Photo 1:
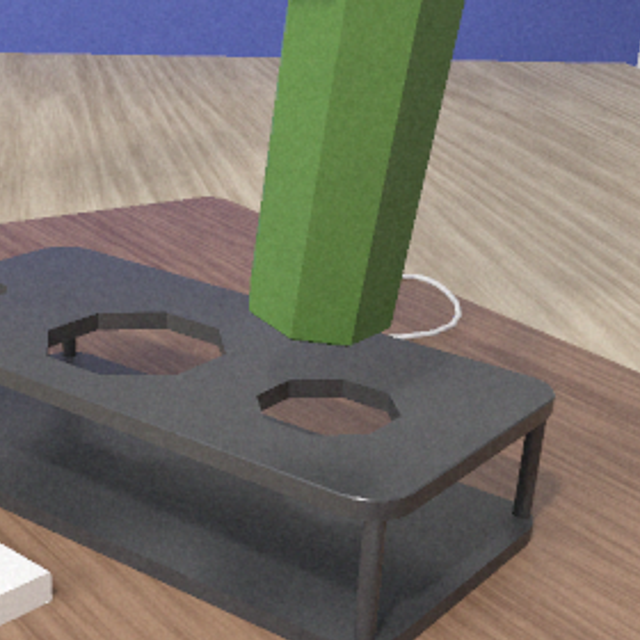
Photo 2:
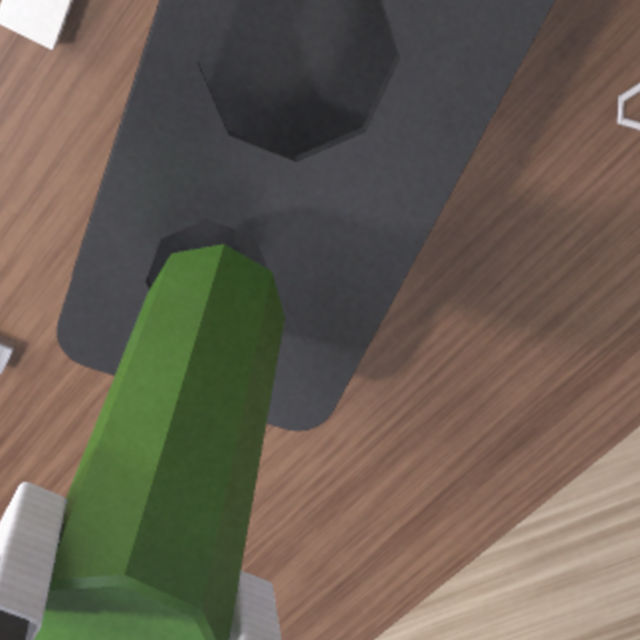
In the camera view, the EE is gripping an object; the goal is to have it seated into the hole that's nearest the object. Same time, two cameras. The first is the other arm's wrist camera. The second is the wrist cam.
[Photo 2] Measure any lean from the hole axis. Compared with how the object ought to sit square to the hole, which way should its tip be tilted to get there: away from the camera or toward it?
Away from the camera
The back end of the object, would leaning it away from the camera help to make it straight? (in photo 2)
No
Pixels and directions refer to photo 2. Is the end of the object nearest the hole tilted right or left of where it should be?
right
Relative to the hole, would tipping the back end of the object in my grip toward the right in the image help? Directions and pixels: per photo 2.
Yes
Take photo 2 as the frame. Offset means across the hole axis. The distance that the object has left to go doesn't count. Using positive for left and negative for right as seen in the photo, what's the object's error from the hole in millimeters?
-2.0 mm
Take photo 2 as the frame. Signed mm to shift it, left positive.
2.0 mm
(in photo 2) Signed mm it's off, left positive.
-2.0 mm
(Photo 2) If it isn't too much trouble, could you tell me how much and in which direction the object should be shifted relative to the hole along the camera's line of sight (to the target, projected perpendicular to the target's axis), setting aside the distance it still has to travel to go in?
4.2 mm away from the camera
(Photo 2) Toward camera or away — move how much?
4.2 mm away from the camera.
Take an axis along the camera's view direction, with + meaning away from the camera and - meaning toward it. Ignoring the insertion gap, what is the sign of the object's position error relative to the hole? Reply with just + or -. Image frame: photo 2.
-
